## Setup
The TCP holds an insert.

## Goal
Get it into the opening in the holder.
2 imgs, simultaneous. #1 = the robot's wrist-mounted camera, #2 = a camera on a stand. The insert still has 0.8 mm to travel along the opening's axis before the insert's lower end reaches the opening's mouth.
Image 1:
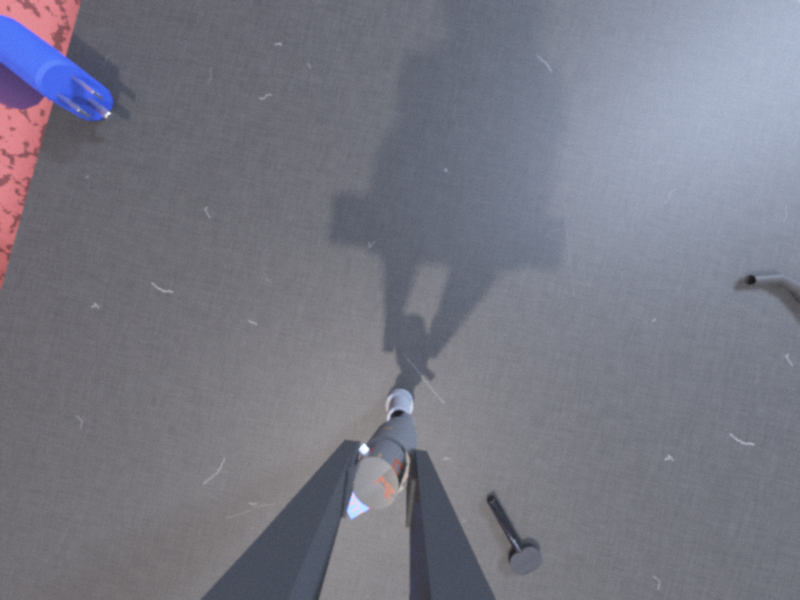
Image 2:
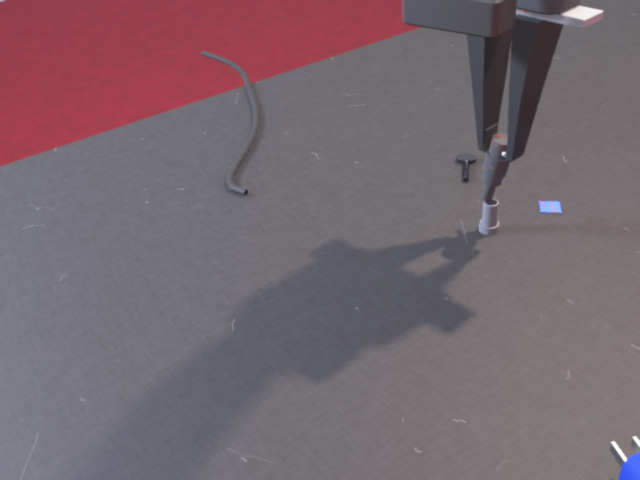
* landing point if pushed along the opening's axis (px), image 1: [407, 419]
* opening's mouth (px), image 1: [398, 418]
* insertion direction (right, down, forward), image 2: [0.06, 0.82, 0.57]
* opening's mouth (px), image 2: [491, 202]

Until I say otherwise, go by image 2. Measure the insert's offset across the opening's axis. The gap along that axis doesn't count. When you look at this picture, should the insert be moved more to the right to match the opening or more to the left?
right

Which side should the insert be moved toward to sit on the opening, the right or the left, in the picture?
right

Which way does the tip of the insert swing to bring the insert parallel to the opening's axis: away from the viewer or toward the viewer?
toward
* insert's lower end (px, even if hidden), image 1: [407, 419]
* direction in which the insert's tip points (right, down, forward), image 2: [-0.07, 0.73, 0.68]
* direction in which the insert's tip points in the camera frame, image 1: [0.21, 0.05, 0.98]

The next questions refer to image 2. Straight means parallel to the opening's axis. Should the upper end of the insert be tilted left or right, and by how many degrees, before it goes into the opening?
Left, 9 degrees

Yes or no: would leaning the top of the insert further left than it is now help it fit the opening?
yes
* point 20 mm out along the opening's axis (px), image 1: [397, 435]
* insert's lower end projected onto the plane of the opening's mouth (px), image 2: [486, 200]
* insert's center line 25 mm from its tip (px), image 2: [493, 175]

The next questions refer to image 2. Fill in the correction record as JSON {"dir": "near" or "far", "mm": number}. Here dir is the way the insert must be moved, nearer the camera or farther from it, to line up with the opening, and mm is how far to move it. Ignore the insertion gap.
{"dir": "near", "mm": 2}

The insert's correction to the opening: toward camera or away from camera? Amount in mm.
Toward camera, 2 mm.
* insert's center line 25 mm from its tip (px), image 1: [396, 439]
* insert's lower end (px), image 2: [486, 199]

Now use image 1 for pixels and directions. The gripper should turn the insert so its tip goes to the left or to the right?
So the tip goes to the left.
